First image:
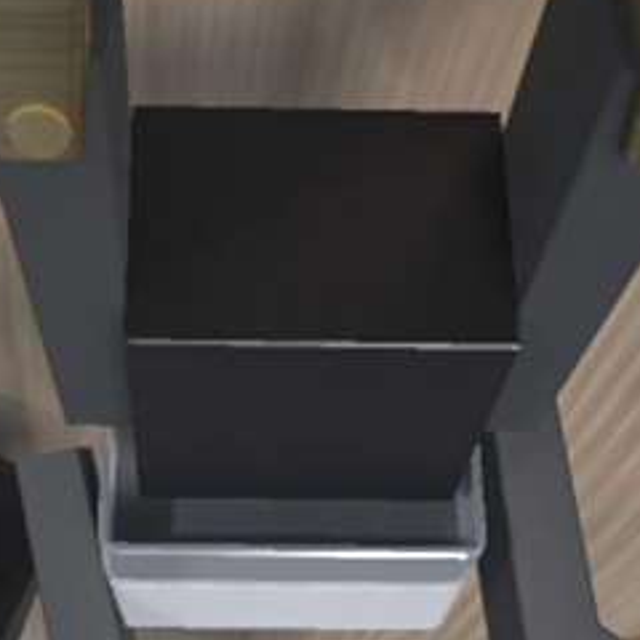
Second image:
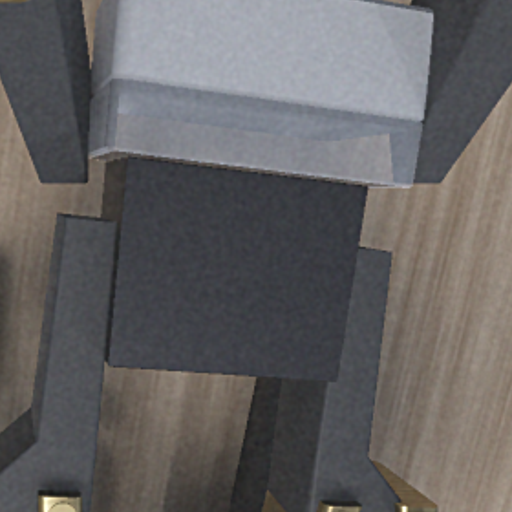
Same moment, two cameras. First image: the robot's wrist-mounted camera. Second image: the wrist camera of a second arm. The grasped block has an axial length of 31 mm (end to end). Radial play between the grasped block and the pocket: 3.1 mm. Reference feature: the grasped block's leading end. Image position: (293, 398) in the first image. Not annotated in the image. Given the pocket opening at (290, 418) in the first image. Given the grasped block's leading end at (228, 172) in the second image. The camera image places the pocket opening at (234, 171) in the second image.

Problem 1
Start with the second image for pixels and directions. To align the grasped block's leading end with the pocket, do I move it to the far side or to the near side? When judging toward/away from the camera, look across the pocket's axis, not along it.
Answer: near side
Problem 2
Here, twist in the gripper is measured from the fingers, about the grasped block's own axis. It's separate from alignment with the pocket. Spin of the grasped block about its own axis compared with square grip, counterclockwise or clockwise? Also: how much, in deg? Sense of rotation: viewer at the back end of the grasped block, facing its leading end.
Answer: 0°
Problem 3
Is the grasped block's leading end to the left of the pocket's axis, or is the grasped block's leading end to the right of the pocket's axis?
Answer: left
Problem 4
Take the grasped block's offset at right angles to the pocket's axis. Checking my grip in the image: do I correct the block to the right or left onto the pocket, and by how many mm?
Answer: Right, 1 mm
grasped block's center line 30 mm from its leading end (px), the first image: (319, 227)
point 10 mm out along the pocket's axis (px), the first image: (298, 370)
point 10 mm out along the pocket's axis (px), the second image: (226, 234)
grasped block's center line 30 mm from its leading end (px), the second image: (206, 352)
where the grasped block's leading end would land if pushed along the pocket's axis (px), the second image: (228, 171)
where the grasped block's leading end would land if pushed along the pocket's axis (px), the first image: (293, 399)
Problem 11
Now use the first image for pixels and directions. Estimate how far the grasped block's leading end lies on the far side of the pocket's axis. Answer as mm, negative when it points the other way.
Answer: 3
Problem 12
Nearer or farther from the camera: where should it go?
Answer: nearer
